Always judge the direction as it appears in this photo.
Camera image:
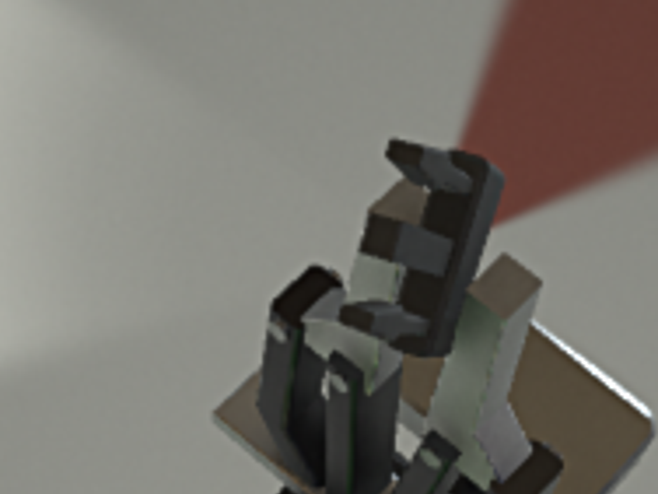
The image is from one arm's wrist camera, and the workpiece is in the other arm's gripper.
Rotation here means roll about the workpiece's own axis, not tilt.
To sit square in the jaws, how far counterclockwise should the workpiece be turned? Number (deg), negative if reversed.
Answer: -20

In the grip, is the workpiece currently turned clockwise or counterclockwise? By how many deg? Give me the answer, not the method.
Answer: Counterclockwise, 20 deg

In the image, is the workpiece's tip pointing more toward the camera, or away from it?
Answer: Toward
